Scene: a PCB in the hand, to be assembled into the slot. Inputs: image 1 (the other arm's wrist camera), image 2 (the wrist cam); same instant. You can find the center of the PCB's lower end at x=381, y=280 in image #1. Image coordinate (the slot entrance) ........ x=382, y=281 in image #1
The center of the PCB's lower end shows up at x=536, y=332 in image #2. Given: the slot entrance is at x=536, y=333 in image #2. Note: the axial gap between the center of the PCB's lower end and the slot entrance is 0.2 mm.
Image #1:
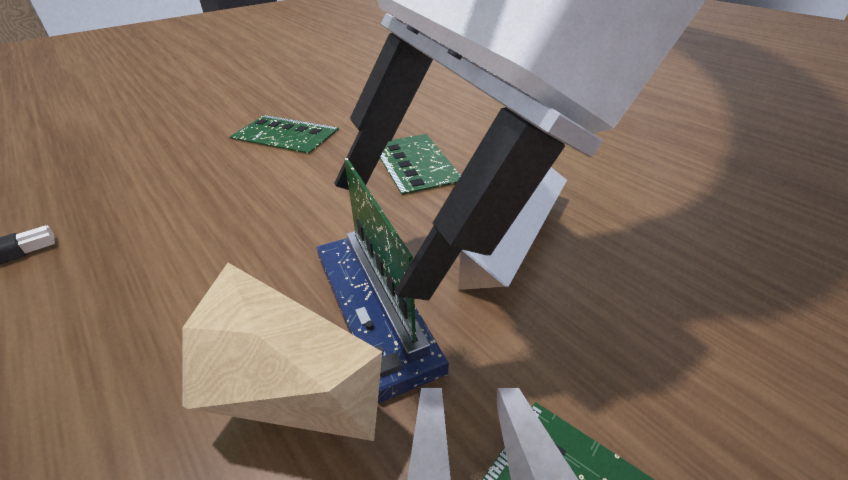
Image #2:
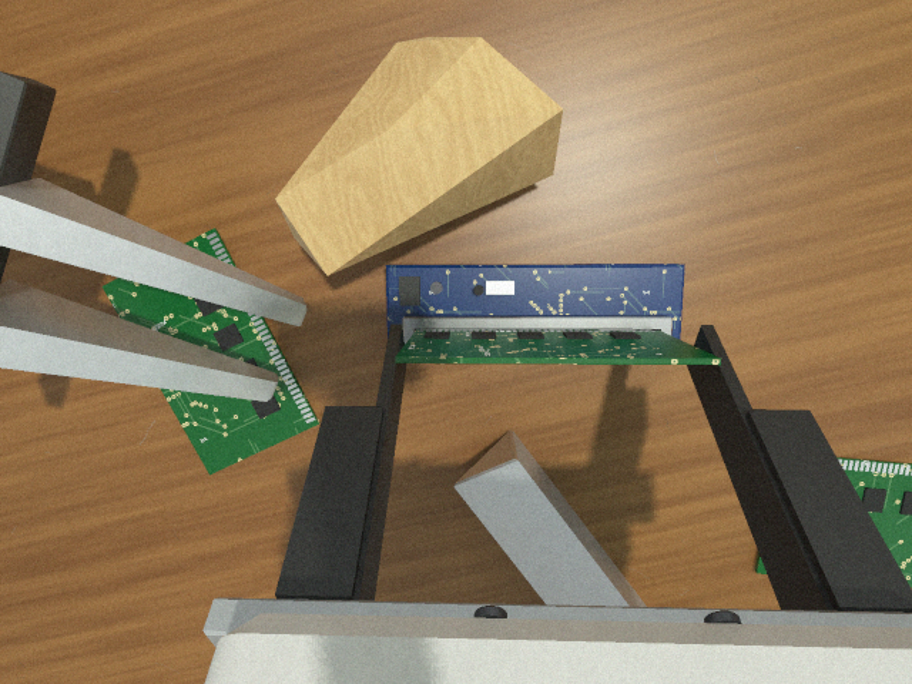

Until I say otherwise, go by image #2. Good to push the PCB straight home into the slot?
Yes. It's lined up and straight, so slide it straight in.
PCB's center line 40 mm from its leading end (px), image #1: x=374, y=214
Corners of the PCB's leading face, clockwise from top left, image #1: x=356, y=237, x=359, y=236, x=414, y=337, x=411, y=338
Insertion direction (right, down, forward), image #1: [0.01, 0.77, 0.64]
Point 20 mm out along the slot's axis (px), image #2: x=543, y=343
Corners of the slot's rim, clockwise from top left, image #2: x=417, y=329, x=657, y=329, x=656, y=337, x=417, y=336
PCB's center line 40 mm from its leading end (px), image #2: x=552, y=355
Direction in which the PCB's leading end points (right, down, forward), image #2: [0.04, -0.16, 0.99]
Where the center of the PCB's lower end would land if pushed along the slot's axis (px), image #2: x=536, y=332
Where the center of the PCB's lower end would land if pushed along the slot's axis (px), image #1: x=381, y=281
